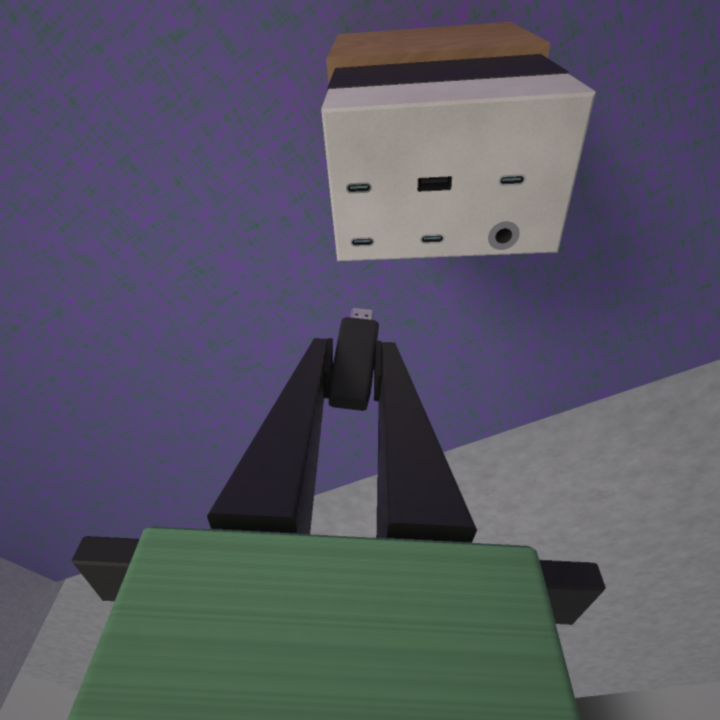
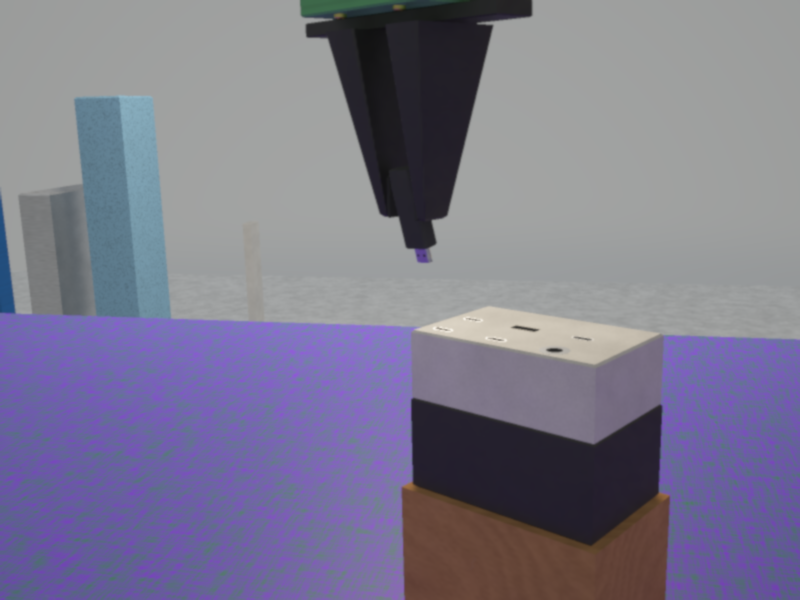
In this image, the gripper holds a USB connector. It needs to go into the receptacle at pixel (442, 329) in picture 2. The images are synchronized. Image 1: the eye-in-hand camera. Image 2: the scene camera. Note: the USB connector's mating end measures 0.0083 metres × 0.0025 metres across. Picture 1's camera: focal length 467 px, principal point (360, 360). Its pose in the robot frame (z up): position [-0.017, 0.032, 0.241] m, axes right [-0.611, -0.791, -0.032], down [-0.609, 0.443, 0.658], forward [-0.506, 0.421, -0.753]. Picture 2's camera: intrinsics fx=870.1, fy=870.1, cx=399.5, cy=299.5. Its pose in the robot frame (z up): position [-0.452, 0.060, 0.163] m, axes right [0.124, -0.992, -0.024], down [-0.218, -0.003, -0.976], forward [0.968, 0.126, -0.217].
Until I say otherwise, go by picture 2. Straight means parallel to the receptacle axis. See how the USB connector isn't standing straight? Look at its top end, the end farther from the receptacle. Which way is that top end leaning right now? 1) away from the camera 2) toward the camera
2
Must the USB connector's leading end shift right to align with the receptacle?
yes
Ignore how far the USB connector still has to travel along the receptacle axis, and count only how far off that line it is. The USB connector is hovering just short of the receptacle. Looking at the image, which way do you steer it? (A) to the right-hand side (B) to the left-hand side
A
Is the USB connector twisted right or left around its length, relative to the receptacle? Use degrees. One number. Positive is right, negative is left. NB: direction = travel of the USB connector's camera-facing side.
-6
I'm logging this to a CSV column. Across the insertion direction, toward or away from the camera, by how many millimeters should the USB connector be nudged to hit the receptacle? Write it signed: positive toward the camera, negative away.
-9.1
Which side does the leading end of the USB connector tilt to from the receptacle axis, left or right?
right
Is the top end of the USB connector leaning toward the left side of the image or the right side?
Left side
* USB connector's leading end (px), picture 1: (362, 310)
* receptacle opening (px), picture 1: (362, 242)
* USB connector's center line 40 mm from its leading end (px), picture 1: (348, 402)
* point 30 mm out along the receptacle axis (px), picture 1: (359, 281)
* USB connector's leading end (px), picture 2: (425, 262)
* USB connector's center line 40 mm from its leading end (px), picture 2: (403, 169)
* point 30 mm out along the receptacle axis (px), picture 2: (442, 261)
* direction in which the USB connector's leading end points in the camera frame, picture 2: [0.23, 0.93, 0.29]
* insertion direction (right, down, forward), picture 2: [0.02, 0.98, 0.22]
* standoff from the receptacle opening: 31.7 mm
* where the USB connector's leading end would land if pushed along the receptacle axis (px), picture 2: (426, 335)
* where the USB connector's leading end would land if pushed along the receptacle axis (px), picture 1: (364, 267)
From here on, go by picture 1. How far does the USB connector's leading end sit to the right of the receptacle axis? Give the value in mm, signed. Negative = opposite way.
1.4
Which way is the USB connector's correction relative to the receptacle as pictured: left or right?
Left
